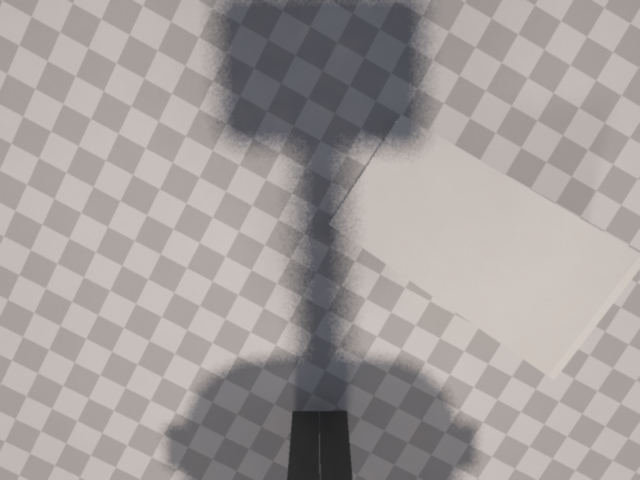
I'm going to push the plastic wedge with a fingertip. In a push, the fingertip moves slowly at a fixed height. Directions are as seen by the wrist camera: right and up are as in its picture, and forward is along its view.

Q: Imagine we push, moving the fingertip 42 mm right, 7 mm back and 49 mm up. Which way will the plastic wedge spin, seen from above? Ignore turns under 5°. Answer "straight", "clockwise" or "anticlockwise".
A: straight

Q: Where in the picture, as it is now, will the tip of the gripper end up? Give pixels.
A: (465, 272)

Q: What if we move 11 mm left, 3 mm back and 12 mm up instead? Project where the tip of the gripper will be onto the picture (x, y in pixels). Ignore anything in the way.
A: (282, 395)
